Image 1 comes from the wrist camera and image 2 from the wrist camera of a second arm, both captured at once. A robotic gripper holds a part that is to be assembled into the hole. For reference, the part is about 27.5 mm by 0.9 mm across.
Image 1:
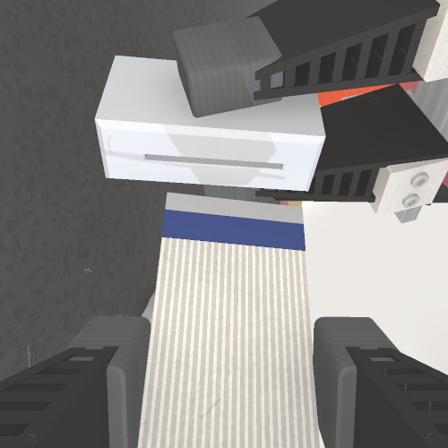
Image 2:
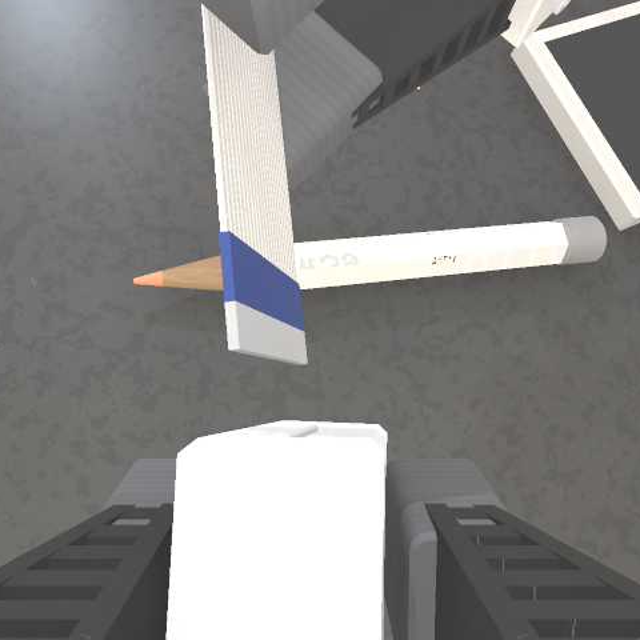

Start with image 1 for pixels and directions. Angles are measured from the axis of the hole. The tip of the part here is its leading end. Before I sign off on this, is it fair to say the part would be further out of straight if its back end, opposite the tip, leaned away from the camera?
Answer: Yes
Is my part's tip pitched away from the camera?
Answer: No.
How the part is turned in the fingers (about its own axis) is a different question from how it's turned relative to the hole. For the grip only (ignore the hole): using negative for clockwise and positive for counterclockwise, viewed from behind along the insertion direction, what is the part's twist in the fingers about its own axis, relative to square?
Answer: -9°
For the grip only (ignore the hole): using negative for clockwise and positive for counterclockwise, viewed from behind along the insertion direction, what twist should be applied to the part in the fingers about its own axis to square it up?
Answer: 9°
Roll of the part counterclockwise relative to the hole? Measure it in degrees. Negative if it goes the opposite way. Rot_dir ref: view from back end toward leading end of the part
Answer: -5
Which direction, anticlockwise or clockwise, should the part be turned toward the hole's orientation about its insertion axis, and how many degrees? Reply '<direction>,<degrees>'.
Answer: anticlockwise,5
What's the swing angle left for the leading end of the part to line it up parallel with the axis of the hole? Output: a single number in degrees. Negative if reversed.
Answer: 1
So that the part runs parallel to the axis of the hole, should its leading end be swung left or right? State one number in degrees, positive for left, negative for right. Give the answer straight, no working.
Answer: 1
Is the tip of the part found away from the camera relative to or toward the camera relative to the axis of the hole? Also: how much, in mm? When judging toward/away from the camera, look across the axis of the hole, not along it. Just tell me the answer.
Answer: away, 4 mm
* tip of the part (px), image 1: [235, 201]
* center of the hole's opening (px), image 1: [214, 162]
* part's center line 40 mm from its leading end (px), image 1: [231, 416]
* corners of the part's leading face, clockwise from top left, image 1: [168, 192], [301, 207], [299, 209], [168, 195]
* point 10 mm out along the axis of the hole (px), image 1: [212, 198]
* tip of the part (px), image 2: [275, 358]
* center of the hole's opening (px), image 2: [311, 429]
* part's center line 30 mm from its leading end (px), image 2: [249, 85]
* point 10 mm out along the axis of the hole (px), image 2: [314, 336]
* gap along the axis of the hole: 7 mm
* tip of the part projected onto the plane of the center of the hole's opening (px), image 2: [272, 430]
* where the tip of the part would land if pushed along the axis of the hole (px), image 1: [235, 175]
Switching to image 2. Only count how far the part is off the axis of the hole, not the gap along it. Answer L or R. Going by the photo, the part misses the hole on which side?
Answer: L
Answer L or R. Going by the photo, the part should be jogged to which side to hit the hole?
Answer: R
